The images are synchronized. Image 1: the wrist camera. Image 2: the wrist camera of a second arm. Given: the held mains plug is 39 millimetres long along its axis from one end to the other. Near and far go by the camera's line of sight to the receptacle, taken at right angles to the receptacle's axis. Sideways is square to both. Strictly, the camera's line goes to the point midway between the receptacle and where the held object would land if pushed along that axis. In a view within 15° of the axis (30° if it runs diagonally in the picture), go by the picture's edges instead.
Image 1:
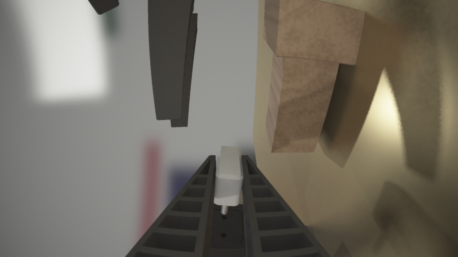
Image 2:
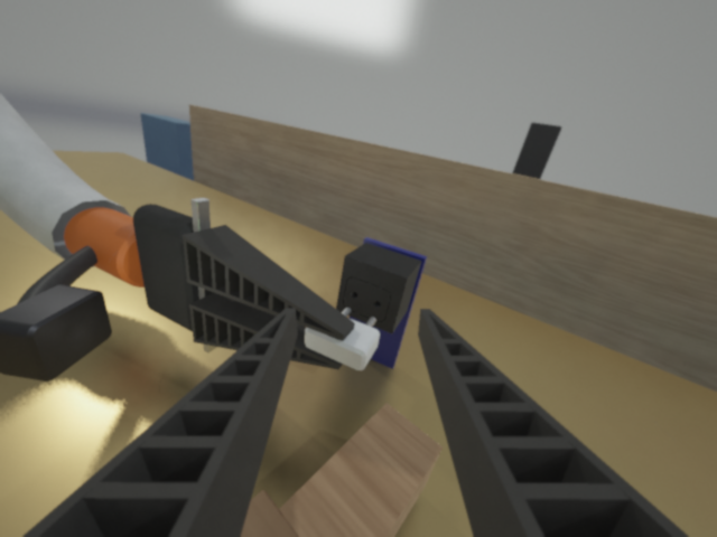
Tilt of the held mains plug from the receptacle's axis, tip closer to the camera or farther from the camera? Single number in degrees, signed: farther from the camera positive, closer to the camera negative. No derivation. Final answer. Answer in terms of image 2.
-5
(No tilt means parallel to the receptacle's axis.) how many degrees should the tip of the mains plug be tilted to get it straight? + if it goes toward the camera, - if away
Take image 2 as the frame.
-5°
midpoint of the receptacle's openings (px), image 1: [224, 225]
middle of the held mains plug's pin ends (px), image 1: [224, 203]
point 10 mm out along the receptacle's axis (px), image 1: [223, 217]
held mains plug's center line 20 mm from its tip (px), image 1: [226, 182]
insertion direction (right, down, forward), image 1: [0.00, 0.93, 0.37]
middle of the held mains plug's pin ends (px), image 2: [360, 314]
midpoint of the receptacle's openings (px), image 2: [365, 299]
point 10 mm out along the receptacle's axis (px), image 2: [360, 305]
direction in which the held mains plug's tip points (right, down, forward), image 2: [0.42, -0.41, 0.81]
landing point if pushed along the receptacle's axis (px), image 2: [371, 302]
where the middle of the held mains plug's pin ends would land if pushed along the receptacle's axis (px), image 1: [224, 220]
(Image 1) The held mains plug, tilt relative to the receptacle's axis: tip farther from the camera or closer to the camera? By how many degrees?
1 degree closer
